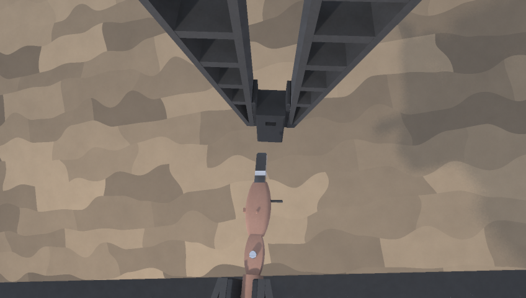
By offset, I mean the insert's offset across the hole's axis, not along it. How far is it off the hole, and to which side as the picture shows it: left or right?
3.2 mm to the left
